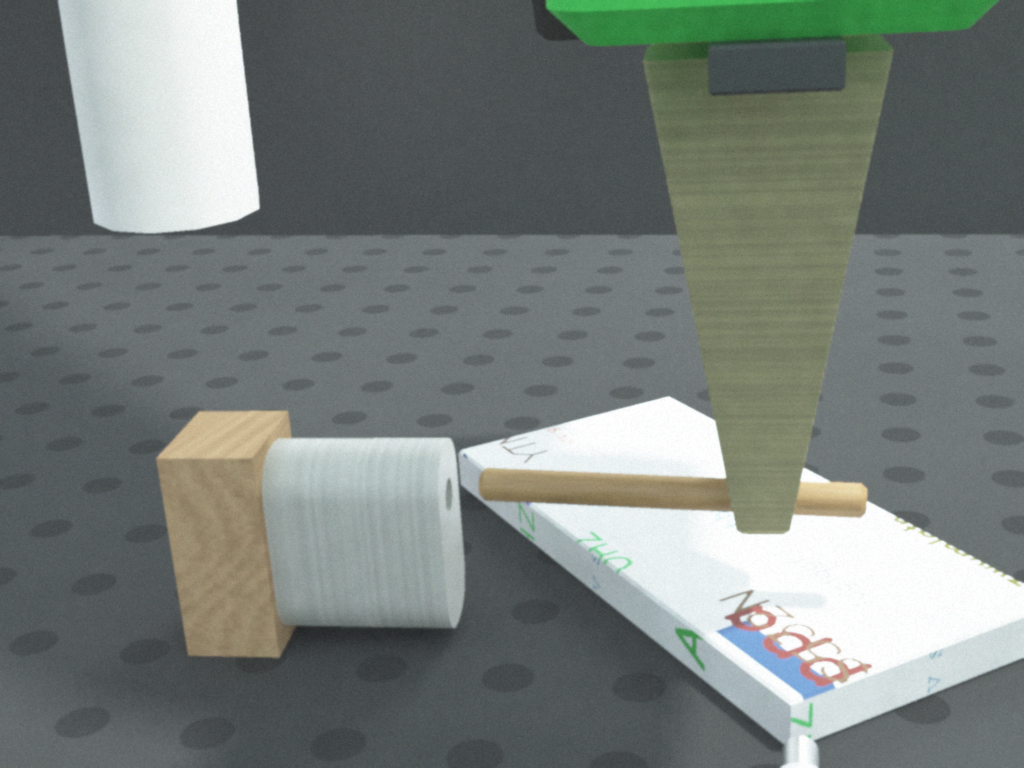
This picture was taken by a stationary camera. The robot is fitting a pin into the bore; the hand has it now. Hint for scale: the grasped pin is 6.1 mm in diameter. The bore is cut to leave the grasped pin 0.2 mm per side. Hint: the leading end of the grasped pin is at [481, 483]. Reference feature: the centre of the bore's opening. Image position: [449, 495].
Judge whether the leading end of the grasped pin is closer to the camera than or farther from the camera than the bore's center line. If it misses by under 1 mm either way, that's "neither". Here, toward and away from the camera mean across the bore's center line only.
Closer
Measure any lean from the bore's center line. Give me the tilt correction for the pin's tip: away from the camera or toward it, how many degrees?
Toward the camera, 3°
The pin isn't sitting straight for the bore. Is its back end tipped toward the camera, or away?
Toward
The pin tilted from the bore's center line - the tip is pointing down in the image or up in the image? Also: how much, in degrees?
2 degrees up
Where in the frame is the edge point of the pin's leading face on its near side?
[478, 483]
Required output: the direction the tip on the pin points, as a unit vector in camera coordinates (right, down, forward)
[-0.98, -0.03, 0.20]
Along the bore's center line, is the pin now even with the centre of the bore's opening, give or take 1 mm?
No
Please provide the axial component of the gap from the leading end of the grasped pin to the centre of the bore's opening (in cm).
0.63
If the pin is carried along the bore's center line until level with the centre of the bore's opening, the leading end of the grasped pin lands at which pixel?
[447, 483]
